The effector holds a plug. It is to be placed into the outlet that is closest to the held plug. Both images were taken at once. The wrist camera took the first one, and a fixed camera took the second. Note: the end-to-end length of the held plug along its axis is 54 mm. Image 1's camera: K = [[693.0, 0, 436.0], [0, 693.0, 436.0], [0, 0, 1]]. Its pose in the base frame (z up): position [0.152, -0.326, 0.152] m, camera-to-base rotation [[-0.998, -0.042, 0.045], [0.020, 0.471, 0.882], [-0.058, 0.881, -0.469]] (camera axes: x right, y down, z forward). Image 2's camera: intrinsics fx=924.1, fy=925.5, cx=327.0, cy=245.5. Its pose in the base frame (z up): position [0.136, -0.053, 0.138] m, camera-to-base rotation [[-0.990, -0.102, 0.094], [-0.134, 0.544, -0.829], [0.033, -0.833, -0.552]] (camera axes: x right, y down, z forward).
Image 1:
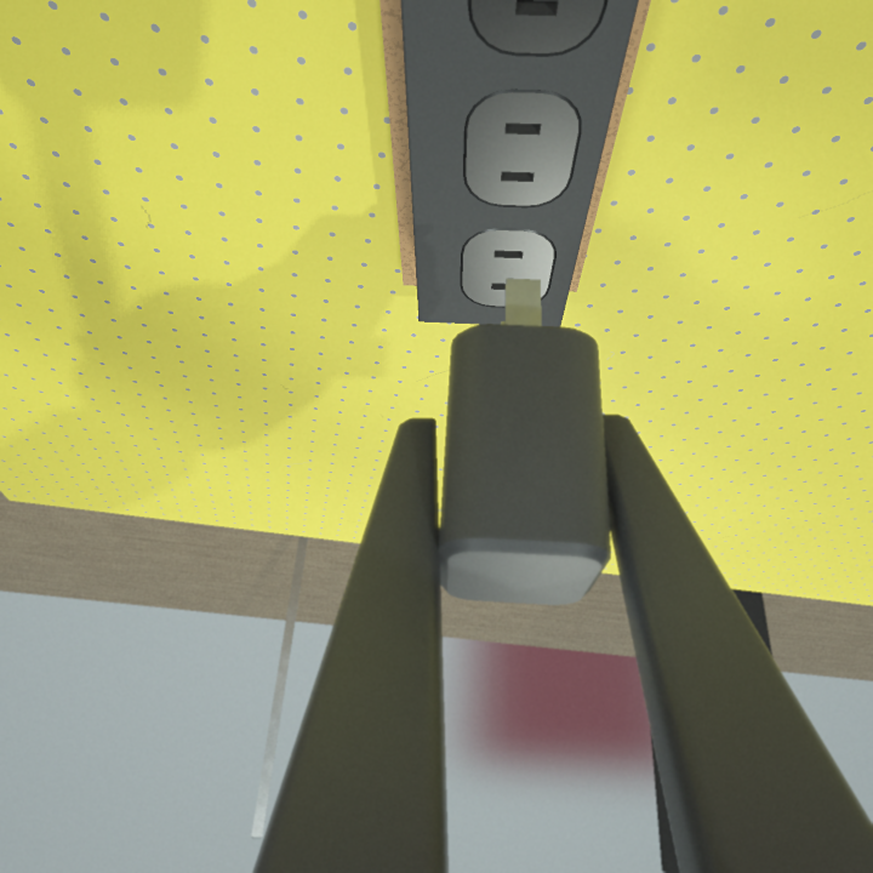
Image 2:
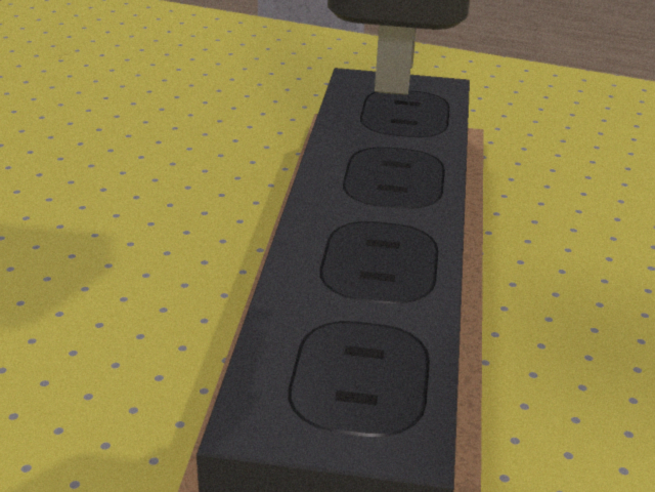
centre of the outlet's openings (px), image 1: [520, 153]
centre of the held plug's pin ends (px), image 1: [519, 302]
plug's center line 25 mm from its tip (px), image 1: [519, 415]
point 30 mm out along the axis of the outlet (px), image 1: [519, 257]
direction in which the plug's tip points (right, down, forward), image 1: [0.06, -0.88, 0.47]
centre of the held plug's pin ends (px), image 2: [394, 79]
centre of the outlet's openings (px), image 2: [380, 259]
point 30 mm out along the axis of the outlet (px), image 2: [389, 136]
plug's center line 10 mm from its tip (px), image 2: [398, 29]
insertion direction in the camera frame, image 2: [-0.03, 0.83, 0.55]
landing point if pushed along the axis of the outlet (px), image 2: [380, 258]
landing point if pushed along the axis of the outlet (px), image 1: [520, 151]
